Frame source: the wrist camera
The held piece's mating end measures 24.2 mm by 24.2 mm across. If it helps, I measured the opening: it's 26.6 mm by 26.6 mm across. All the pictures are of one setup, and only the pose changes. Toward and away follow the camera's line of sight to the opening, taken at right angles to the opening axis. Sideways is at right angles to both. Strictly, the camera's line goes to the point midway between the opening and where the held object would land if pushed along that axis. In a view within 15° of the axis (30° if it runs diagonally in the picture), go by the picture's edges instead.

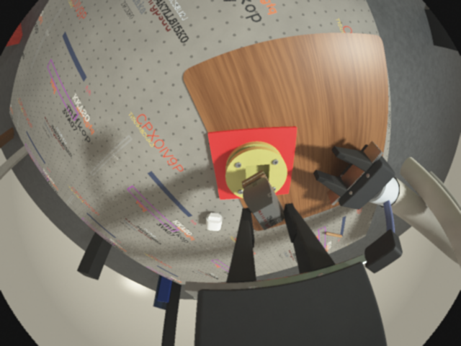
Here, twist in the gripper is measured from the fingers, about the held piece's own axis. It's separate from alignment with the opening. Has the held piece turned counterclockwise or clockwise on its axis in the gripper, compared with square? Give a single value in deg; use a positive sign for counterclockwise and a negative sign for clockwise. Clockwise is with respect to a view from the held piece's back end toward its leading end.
27

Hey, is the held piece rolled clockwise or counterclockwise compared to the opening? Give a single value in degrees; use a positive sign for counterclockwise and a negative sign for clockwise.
27

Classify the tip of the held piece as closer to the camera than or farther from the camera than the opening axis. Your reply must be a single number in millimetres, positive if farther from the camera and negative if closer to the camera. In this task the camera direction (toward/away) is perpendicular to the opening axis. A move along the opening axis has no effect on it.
0.4

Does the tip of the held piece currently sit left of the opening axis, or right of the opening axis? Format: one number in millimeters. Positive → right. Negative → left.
-2.6

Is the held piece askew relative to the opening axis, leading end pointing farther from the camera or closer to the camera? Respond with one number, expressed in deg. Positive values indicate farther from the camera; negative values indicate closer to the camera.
16

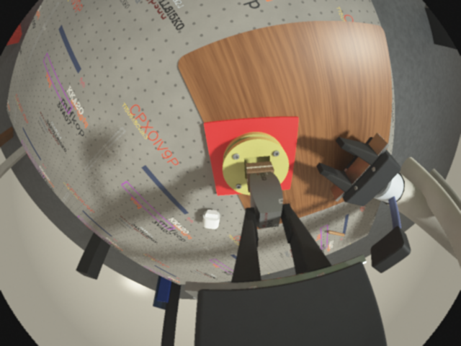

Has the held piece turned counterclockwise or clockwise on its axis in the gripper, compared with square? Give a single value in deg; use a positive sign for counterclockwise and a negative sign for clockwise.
0

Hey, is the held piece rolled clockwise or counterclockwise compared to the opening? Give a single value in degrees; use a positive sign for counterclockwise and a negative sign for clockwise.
0

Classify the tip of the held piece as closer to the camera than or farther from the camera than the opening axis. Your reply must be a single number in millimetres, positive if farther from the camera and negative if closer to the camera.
0.0

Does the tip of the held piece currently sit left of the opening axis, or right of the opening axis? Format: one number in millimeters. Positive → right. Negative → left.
0.0

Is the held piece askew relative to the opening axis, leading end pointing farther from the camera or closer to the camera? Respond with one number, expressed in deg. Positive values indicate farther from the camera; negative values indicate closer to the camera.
0

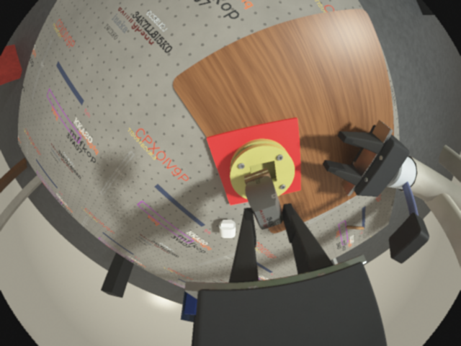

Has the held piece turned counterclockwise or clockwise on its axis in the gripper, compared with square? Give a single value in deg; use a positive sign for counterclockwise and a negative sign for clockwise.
18

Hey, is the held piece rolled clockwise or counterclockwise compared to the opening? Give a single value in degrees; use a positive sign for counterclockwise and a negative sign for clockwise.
9

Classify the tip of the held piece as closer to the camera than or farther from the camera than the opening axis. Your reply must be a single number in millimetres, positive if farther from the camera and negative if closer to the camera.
3.0

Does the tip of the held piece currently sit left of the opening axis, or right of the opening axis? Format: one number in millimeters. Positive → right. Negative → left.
-6.7

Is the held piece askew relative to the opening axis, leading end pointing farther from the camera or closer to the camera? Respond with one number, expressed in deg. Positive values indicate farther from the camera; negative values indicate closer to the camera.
10

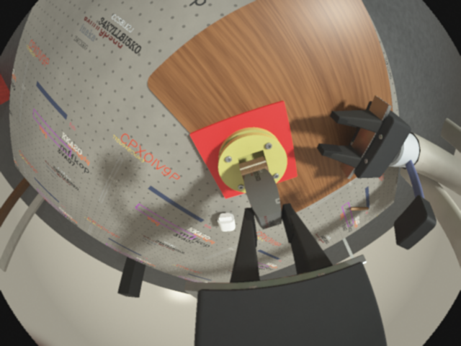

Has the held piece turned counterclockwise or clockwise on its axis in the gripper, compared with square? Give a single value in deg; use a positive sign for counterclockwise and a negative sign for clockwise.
13

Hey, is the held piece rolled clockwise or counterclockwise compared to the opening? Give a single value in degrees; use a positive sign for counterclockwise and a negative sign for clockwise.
-2

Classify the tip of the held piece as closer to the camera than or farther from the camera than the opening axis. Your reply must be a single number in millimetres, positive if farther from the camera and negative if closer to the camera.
1.7

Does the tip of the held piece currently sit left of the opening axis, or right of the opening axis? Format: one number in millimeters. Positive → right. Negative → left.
-1.1

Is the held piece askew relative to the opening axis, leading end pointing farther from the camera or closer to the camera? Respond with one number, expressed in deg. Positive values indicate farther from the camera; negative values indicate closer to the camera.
-4

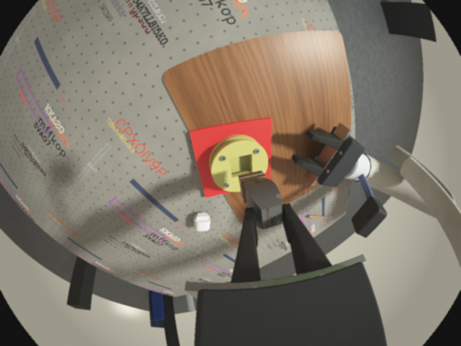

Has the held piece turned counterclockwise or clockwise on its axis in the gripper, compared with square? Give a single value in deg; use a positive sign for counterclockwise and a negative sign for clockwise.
5

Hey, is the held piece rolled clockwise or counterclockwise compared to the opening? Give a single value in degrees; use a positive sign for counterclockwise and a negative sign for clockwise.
2

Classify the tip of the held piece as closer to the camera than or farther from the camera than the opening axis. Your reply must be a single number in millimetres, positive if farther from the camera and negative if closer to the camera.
2.4

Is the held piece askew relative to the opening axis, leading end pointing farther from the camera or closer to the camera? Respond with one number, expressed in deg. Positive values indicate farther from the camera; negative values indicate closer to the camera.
14

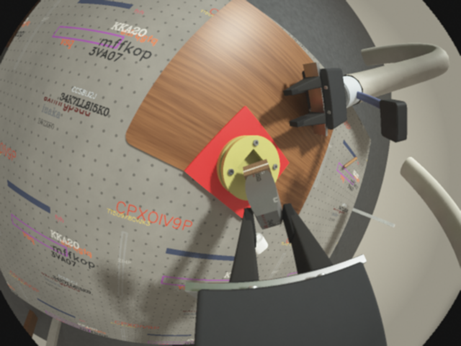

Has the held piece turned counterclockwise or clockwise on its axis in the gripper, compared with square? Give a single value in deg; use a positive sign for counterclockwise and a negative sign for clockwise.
17

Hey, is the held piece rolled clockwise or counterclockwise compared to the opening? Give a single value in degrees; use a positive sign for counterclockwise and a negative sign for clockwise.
-18

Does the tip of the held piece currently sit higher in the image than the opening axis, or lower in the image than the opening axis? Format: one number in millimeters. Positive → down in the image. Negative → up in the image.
3.9

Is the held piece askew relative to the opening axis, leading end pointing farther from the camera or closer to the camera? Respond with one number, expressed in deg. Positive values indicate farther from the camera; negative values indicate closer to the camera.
14

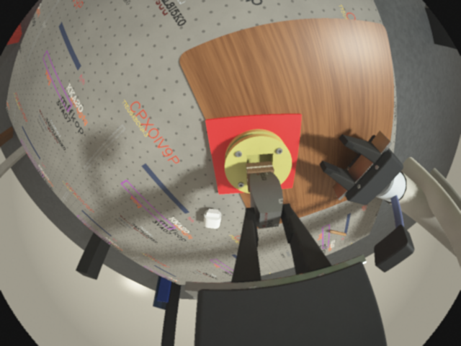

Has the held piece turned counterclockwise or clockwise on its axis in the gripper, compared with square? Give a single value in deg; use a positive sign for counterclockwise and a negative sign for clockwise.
0

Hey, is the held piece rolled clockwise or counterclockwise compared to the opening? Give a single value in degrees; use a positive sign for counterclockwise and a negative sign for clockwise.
0

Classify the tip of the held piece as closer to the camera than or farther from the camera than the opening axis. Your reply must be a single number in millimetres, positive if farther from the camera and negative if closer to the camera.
2.8

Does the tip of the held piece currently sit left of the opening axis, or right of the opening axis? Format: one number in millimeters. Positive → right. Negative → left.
-3.3

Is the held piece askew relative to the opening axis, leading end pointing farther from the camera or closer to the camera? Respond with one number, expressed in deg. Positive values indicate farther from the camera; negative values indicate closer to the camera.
0

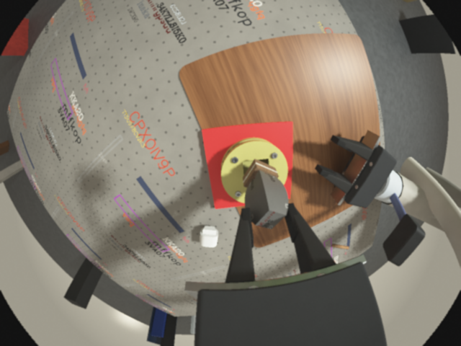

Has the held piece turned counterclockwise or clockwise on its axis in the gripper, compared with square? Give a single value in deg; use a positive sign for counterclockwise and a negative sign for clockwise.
-31

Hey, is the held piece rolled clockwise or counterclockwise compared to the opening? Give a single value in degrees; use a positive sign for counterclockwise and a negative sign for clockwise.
-31

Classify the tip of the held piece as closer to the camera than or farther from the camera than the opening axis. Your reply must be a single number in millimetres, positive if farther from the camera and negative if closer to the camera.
-0.6

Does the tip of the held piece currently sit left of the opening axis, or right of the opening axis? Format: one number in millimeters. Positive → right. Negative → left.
2.2

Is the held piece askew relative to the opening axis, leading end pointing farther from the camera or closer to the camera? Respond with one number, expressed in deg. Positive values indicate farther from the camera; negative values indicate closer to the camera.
-9
